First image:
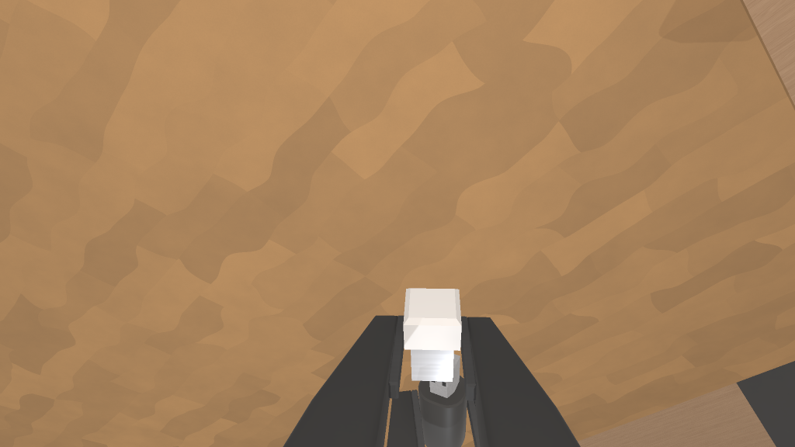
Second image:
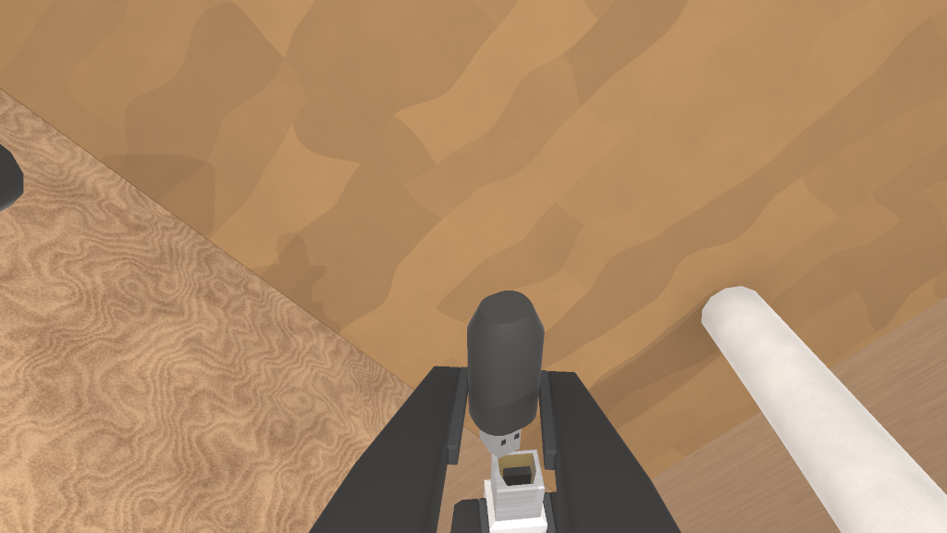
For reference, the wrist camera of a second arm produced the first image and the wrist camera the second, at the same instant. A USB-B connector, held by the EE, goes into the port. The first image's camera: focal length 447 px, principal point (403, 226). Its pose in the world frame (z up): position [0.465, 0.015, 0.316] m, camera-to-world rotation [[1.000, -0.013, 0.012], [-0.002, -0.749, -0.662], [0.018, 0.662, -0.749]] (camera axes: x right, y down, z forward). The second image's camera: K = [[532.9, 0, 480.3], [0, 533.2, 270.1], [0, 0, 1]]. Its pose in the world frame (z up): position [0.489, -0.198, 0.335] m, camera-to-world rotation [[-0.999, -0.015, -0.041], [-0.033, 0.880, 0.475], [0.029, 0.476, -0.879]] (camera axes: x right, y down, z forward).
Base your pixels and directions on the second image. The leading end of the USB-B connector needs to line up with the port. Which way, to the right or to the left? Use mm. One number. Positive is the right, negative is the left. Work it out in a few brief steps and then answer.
Leading end at (501, 442), port at (517, 469)
Gap along the axis ≈ 3.3 mm
Pushed straight in, it lands at (501, 450)
Its miss has a component of 17.7 px to the left
Scale that way ≈ 4.2 px/mm
Offset = 17.7 / 4.2 = 4.2 mm
Final answer: +4.2

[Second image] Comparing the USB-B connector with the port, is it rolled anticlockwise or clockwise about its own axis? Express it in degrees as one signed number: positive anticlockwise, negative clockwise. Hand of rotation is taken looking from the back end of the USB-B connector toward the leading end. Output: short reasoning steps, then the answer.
Across its leading end, its midline runs from (486, 449) to (516, 435)
Matched to the port, that would run from (484, 443) to (518, 440)
So it's rolled about 23° anticlockwise
Final answer: +23

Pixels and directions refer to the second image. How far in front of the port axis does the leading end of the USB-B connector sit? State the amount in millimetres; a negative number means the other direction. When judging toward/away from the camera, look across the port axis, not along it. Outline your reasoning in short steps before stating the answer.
The second image: leading end at (501, 442), port at (517, 469)
The first image: leading end at (443, 360), port at (432, 366)
Let g be the gap along the axis, d the offset away from the second image's camera, and s the offset to the right in the second image
s ≈ -4.2 mm
In the second image it looks 5.5 mm out along the axis: 0.54 g + 0.84 d + 0.02 s = 5.5
In the first image it looks -2.0 mm out along the axis: 0.64 g - 0.75 d + 0.16 s = -2.0
Solving: g = 3.3 mm, d = 4.6 mm
Final answer: -4.6
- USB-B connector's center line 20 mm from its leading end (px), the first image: (442, 402)
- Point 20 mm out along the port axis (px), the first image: (432, 410)
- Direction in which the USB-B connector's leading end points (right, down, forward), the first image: [-0.04, -0.84, -0.54]
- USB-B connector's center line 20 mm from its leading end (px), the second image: (503, 386)
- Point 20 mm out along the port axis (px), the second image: (522, 415)
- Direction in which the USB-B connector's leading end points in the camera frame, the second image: [0.00, 0.80, 0.60]
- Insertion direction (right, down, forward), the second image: [-0.01, 0.80, 0.60]
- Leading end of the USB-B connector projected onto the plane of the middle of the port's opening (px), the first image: (443, 352)
